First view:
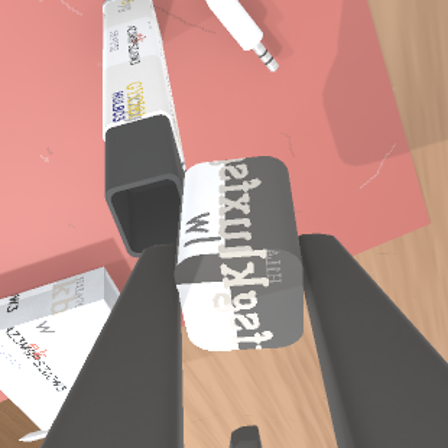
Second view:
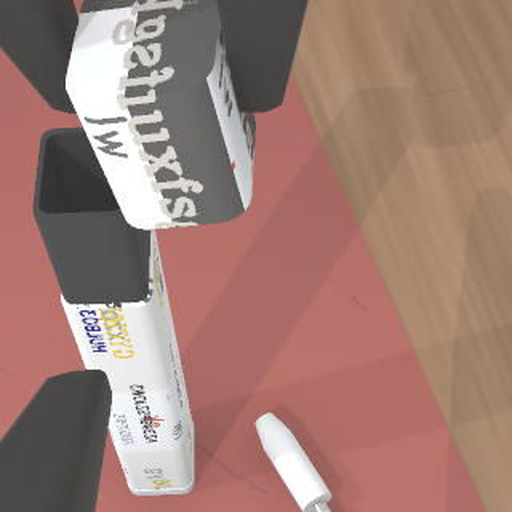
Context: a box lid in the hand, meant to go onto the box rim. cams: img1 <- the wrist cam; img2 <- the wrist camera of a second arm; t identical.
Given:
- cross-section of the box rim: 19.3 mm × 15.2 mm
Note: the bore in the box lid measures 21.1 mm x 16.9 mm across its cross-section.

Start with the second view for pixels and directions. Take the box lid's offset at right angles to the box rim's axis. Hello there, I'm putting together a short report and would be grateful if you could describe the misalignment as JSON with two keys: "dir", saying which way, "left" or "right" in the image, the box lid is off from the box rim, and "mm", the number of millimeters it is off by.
{"dir": "right", "mm": 16.7}
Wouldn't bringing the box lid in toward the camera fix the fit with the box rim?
No
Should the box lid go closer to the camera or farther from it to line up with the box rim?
Farther
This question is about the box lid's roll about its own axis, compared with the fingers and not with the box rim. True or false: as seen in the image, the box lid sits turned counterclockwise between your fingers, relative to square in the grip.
True
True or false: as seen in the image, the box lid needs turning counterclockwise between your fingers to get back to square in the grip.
False
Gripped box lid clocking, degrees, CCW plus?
+4°
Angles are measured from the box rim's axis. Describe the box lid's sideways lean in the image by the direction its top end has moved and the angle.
Left, 8°
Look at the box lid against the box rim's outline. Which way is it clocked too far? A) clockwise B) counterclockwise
A
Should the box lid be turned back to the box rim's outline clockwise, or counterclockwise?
counterclockwise
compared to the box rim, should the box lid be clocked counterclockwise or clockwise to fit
counterclockwise
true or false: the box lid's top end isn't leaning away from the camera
false
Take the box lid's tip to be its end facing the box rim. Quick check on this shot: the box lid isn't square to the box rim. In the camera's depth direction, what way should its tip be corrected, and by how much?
Away from the camera, 3°
